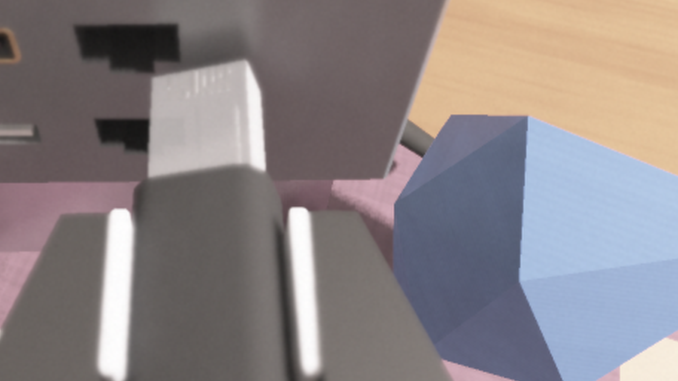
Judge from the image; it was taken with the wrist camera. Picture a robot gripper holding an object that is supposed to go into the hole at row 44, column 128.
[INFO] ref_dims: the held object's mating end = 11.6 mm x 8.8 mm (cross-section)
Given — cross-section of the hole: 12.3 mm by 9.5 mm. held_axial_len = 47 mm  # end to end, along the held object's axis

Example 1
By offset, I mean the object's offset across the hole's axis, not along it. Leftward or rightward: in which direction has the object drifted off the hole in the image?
Rightward
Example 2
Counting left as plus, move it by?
9.6 mm
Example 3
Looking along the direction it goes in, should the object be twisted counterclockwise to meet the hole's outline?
No.
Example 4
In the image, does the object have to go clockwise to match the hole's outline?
Yes.
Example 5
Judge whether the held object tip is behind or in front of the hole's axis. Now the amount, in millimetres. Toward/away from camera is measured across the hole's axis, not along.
behind, 3.9 mm
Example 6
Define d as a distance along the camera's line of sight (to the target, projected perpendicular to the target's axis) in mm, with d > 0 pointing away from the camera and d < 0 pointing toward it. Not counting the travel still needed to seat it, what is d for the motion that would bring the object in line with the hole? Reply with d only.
-3.9
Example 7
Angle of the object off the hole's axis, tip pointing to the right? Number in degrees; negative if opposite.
0.0
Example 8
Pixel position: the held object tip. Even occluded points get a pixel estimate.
[206, 83]
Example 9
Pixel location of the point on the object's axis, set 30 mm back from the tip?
[210, 331]
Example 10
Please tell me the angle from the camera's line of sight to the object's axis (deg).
53.2 degrees
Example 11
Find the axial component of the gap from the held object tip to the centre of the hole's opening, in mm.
2.7 mm
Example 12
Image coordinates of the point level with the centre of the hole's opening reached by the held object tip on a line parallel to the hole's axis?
[206, 66]
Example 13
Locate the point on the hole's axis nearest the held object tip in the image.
[127, 61]
